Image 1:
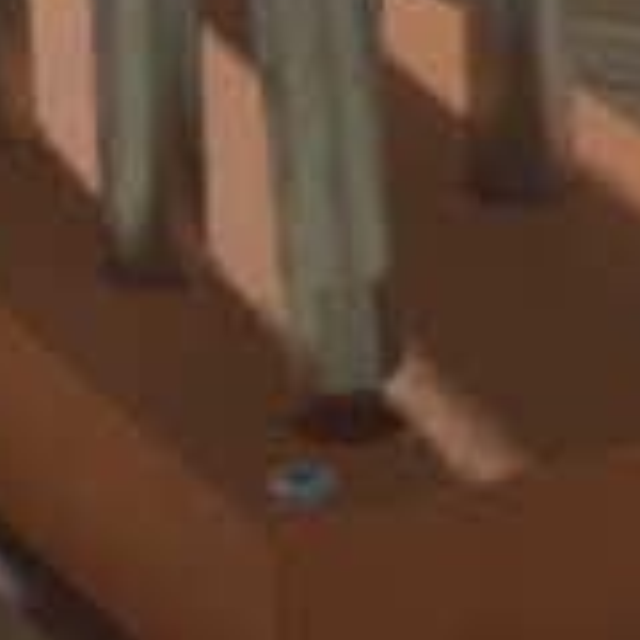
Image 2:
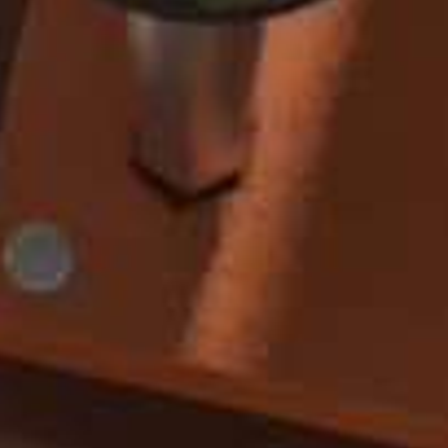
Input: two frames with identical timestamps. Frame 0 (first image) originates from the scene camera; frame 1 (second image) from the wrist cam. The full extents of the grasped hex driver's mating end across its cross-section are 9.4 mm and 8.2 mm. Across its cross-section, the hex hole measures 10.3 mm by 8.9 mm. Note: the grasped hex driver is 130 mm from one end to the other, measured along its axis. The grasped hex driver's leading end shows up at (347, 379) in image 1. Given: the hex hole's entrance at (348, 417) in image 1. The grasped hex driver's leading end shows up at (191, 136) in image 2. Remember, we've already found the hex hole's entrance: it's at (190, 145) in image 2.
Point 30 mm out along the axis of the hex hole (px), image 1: (337, 76)
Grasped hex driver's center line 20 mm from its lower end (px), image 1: (325, 149)
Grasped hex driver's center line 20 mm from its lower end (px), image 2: (195, 59)
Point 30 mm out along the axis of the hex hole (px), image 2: (202, 59)
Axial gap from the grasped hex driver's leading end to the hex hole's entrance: 3.4 mm
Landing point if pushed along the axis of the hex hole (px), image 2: (190, 145)
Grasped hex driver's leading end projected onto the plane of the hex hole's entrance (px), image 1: (348, 417)
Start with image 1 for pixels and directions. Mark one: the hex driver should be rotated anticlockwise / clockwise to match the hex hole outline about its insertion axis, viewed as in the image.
clockwise
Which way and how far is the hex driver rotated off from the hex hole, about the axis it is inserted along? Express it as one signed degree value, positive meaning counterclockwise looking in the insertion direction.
+11°
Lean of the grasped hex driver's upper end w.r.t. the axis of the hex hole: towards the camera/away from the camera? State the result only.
Away
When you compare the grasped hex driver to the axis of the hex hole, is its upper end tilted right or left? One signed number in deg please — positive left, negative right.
3
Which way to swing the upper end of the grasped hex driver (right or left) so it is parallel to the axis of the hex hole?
Right
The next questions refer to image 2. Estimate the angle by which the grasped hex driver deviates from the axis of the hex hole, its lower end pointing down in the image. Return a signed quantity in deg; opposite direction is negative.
4
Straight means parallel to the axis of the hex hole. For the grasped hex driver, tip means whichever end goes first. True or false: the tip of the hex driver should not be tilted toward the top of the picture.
False
